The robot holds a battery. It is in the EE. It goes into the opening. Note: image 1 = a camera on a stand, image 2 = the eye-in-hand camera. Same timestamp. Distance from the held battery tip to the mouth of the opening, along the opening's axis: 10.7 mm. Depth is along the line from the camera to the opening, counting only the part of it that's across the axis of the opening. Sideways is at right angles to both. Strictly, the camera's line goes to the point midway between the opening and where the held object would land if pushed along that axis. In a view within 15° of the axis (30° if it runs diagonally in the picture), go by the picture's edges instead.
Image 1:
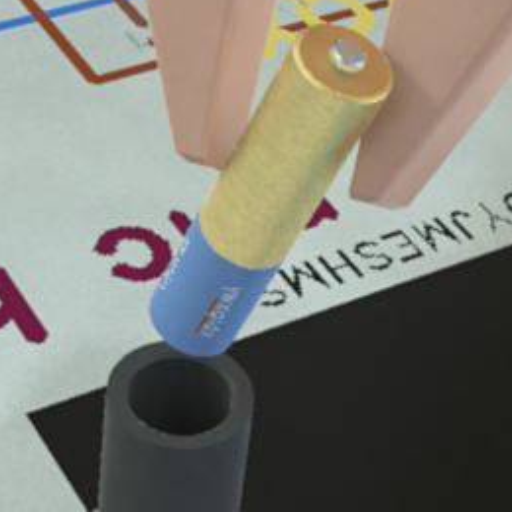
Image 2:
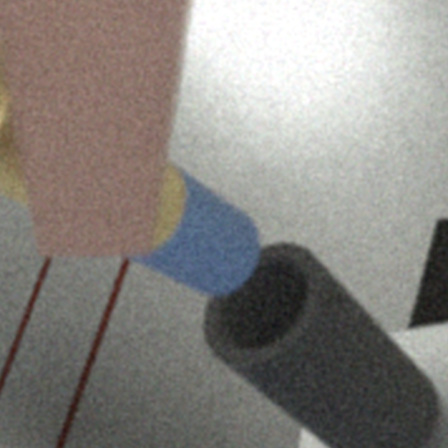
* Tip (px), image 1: [191, 319]
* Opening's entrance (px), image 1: [180, 392]
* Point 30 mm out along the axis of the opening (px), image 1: [200, 194]
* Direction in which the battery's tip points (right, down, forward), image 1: [-0.32, 0.68, 0.66]
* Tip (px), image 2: [220, 252]
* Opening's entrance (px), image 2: [261, 302]
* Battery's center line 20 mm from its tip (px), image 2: [124, 195]
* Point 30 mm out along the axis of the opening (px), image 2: [108, 159]
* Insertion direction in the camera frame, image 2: [0.61, 0.40, 0.68]
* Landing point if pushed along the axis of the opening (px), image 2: [268, 298]
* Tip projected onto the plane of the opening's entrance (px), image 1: [184, 386]

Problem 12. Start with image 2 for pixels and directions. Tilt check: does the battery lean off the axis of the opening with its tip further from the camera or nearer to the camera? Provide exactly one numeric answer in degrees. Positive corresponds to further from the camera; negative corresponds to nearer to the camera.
16

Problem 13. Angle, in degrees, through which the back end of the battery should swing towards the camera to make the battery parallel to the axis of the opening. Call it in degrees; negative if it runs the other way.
-16

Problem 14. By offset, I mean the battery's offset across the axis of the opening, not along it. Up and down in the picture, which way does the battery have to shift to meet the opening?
Down

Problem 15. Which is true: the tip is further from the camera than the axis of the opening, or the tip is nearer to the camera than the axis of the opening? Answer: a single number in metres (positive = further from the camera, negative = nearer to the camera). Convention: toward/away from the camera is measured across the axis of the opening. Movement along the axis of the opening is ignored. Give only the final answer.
-0.0004

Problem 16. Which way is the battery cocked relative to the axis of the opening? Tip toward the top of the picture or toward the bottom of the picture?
Up

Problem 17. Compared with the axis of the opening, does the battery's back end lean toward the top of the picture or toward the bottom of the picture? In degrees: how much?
7 degrees down

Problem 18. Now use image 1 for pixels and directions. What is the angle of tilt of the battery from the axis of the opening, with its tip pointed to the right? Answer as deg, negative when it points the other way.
-16

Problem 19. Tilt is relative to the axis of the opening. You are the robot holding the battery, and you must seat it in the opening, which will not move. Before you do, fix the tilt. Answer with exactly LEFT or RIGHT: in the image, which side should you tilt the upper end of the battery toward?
LEFT
